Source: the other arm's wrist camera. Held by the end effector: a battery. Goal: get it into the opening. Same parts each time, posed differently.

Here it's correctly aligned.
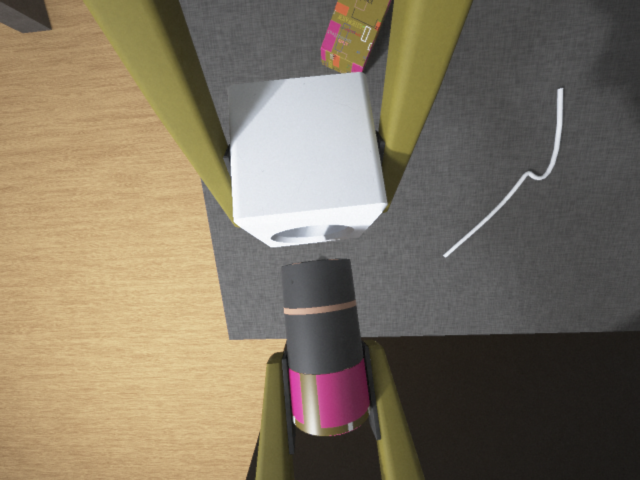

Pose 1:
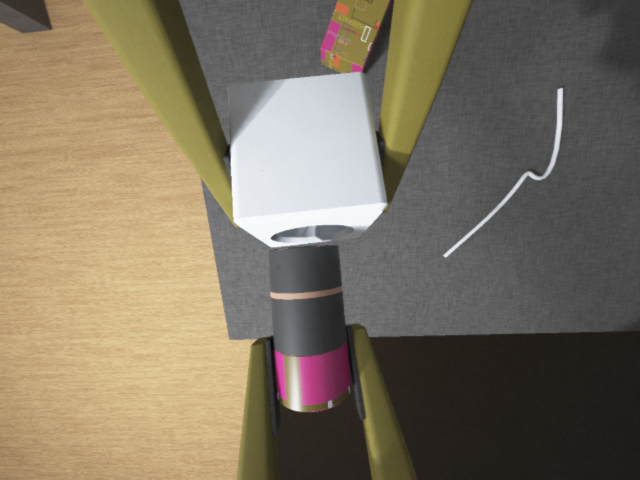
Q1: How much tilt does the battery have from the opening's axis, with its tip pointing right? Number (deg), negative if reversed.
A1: +1
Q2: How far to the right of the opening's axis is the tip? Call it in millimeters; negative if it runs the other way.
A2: -3.8
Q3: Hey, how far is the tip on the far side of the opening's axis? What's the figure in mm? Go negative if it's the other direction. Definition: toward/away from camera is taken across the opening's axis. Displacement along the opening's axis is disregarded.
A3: -1.3
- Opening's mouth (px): (312, 235)
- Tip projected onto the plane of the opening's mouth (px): (302, 235)
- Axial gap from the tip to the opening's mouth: 4.7 mm

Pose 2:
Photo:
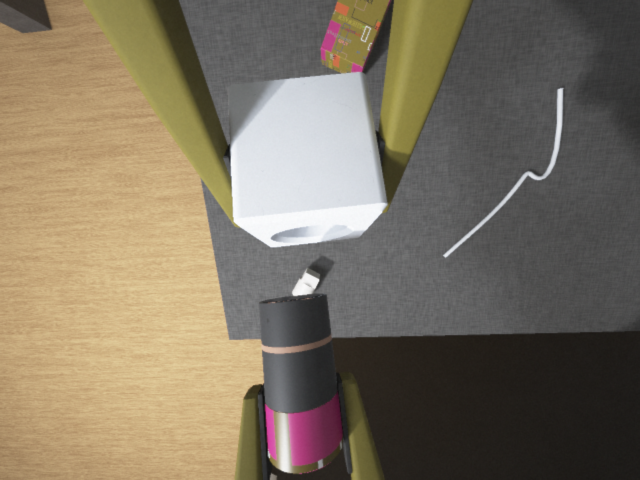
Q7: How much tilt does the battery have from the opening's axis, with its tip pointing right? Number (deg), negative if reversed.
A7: 0
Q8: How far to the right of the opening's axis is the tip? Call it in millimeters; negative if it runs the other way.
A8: -9.6
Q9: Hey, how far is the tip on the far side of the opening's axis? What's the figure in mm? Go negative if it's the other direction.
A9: +5.8
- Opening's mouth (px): (312, 235)
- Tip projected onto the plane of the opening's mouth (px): (288, 240)
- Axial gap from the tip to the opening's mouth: 22.4 mm

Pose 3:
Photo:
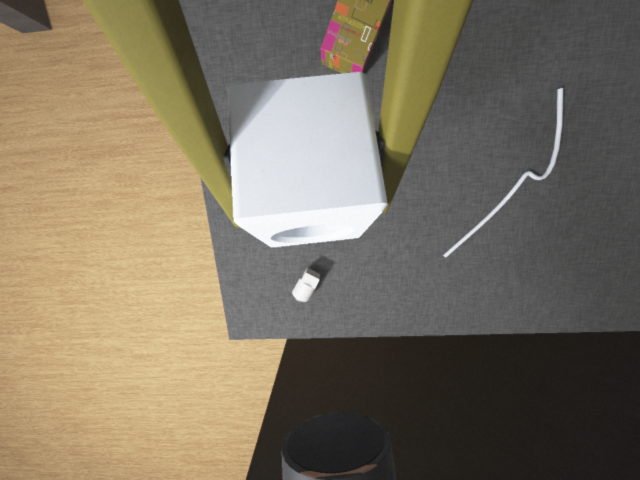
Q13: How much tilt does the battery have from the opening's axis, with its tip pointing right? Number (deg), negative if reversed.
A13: +1
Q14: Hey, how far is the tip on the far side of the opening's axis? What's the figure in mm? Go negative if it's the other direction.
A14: -22.8
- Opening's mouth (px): (312, 235)
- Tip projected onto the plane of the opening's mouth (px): (311, 219)
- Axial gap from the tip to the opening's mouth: 54.8 mm

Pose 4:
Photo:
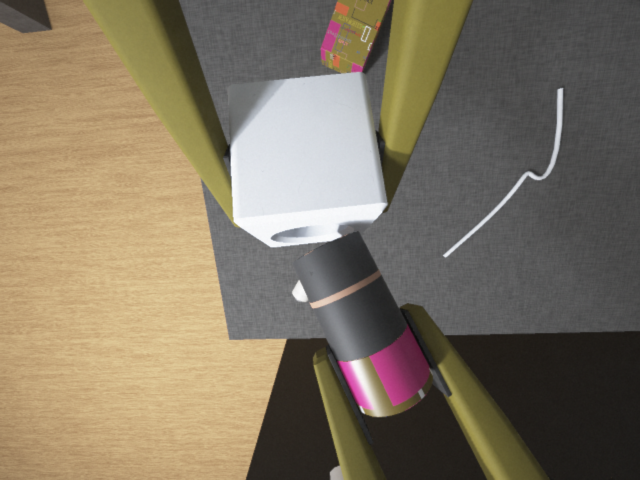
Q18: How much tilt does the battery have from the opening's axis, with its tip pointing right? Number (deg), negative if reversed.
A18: -20
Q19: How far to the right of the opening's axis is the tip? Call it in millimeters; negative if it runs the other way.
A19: +4.1
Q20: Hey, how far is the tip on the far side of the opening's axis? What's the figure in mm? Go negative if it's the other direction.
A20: -6.0
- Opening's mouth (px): (312, 235)
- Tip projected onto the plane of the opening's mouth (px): (323, 230)
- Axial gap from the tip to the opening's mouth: 6.1 mm

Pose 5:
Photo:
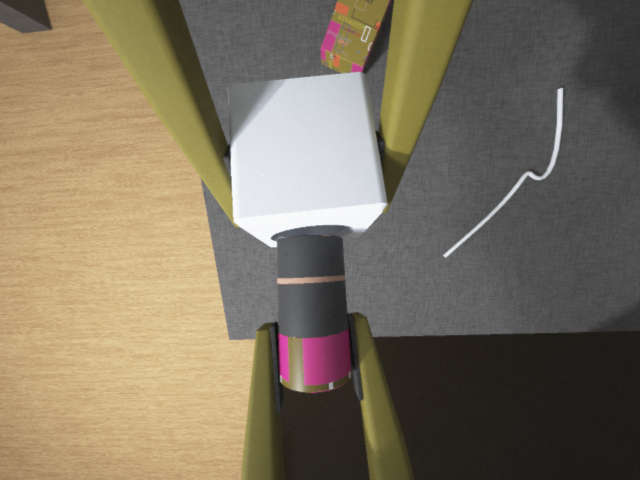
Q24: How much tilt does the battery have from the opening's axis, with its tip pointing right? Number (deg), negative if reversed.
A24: +3
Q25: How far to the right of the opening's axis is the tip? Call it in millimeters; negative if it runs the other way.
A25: -1.3
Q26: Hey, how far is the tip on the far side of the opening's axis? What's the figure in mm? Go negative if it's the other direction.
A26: +3.6
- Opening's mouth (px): (312, 235)
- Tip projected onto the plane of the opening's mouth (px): (309, 237)
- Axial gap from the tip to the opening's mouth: 1.0 mm

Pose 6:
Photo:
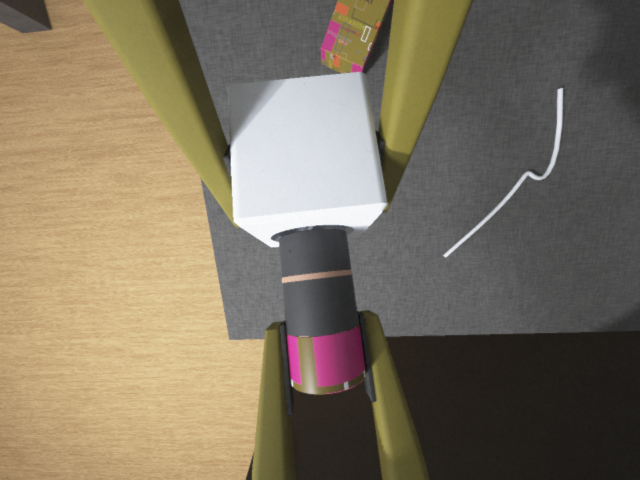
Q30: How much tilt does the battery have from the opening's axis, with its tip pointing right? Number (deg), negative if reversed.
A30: 0
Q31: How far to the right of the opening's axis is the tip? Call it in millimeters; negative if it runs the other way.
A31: 0.0
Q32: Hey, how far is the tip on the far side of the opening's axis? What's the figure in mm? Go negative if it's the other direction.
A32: +0.8
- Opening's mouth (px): (312, 235)
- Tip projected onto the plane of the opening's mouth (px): (312, 235)
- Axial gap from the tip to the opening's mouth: 0.2 mm

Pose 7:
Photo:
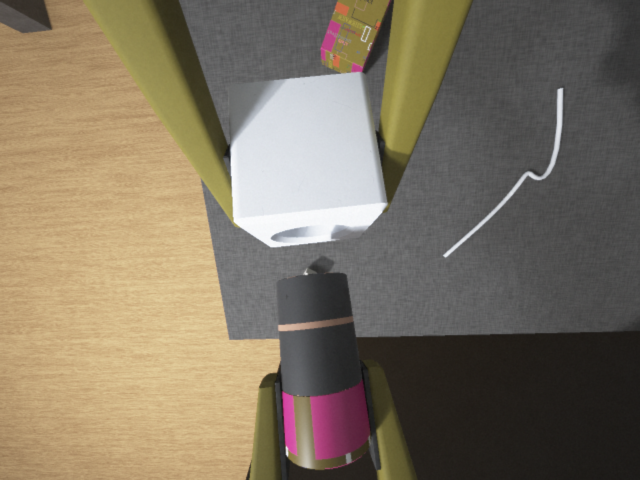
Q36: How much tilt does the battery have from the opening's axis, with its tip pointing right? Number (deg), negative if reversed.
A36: 0
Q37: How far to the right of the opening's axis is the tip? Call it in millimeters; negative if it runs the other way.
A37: -2.1
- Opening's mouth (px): (312, 235)
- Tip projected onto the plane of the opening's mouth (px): (307, 235)
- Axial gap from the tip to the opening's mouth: 16.2 mm
